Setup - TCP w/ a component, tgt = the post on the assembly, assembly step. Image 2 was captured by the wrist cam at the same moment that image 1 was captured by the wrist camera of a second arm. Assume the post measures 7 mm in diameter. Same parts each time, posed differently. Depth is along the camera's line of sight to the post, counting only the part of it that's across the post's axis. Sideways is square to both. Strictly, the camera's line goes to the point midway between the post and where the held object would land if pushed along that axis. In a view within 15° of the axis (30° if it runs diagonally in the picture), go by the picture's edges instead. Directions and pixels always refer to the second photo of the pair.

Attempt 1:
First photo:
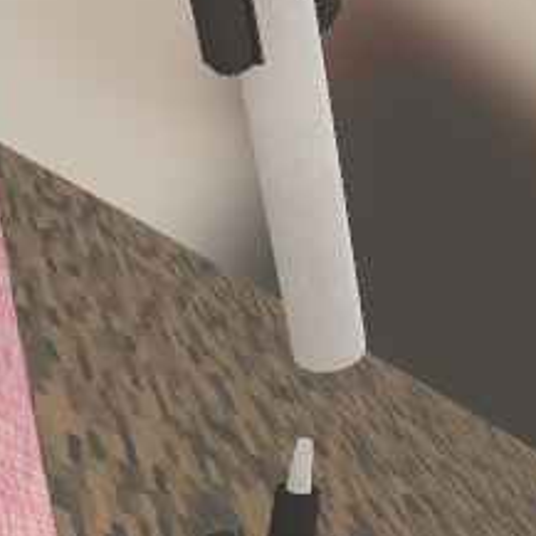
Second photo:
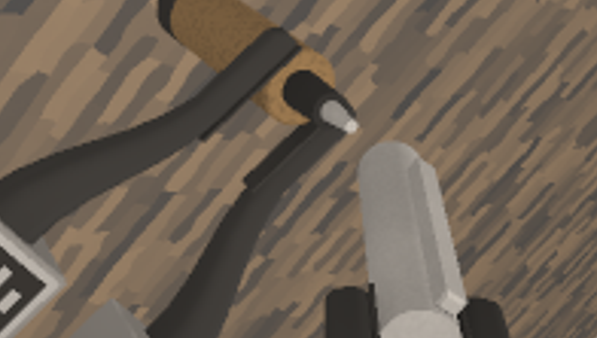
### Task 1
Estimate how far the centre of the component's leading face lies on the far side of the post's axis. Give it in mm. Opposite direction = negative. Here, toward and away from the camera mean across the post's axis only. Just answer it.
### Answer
1.1

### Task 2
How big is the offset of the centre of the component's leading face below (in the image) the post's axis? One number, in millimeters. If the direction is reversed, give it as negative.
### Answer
1.8

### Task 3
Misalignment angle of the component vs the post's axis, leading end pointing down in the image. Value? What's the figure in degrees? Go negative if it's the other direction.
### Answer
-15

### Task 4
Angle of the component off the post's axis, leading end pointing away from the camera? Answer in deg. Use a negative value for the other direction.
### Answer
21

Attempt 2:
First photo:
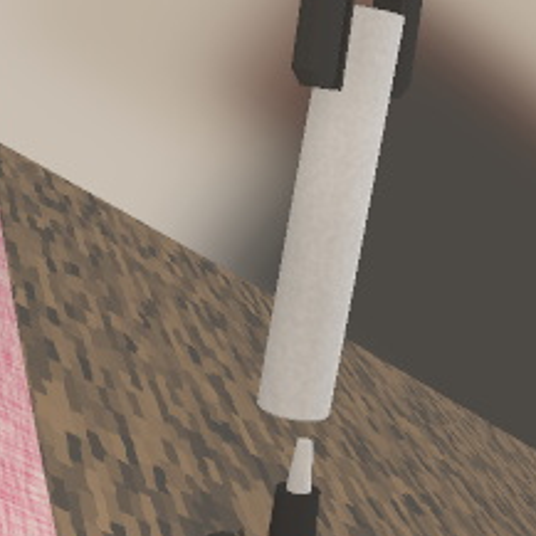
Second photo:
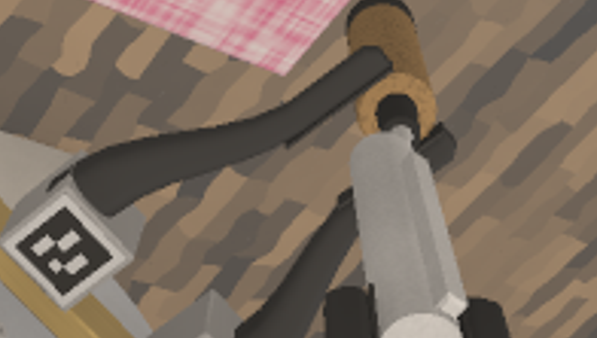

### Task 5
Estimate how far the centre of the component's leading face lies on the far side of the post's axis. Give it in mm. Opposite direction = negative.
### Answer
-1.1

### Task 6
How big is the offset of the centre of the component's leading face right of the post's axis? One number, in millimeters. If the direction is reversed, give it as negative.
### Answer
-3.5

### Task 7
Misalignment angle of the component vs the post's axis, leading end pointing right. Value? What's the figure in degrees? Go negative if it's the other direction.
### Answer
-1

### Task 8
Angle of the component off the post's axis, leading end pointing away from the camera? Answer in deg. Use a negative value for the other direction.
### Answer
-2

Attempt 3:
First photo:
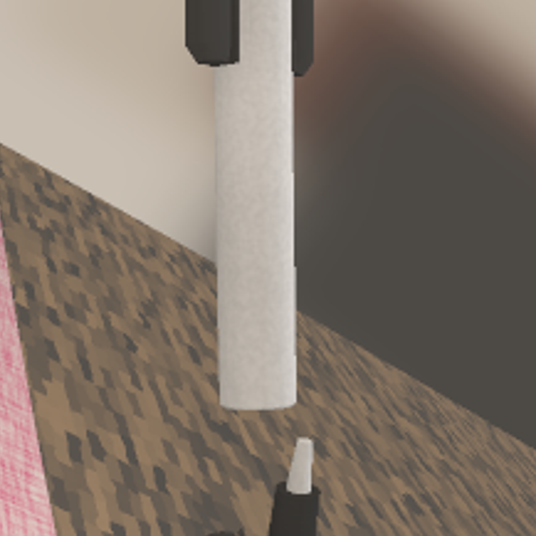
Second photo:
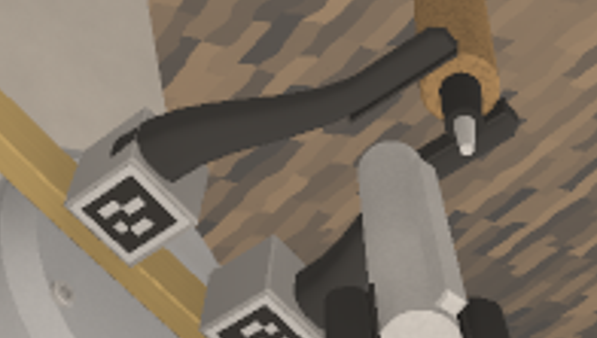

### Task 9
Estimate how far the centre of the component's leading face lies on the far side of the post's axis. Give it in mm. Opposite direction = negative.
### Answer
-1.8

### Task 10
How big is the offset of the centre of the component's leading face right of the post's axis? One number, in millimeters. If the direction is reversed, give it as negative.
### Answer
-11.7

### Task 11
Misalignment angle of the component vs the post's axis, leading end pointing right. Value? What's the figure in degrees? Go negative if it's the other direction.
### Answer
-3

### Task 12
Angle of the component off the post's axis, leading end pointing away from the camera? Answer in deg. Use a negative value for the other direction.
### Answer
11

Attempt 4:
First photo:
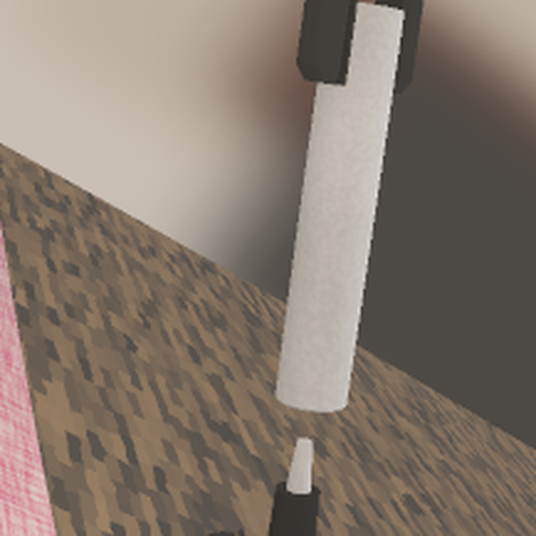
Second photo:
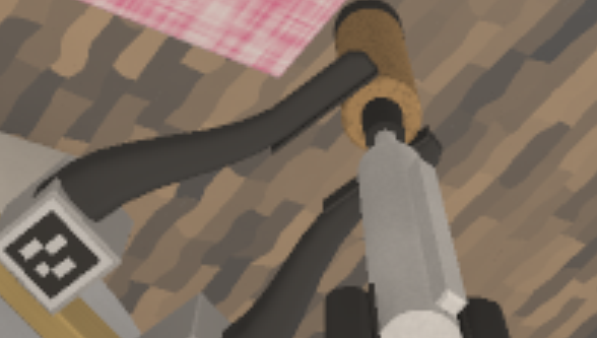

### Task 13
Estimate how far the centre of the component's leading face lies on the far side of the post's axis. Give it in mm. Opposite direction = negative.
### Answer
0.0

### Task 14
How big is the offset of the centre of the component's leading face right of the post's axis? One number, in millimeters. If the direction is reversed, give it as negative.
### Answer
0.0

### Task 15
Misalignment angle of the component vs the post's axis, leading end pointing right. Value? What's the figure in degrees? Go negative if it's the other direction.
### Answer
0

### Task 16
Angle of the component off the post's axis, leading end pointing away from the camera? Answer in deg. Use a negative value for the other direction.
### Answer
0
